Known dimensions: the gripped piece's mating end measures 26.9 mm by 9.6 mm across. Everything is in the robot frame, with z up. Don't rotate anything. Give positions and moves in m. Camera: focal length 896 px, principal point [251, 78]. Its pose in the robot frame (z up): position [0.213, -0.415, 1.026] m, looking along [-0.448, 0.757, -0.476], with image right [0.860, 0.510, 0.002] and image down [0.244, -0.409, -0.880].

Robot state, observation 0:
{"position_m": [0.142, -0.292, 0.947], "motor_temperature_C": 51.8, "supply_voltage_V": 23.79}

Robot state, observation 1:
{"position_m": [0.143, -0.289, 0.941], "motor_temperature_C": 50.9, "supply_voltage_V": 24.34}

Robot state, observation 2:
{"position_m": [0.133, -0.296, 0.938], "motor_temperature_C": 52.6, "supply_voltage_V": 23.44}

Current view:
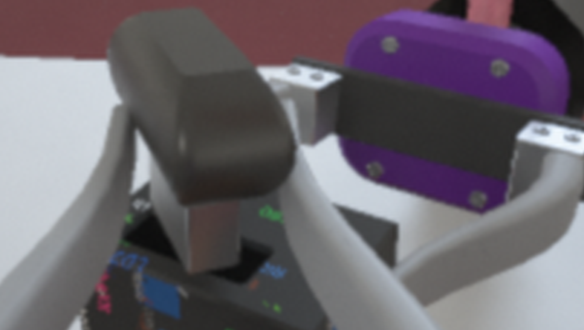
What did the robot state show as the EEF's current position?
[0.133, -0.296, 0.938]
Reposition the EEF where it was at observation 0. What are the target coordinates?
[0.142, -0.292, 0.947]
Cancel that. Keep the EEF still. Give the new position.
[0.133, -0.296, 0.938]
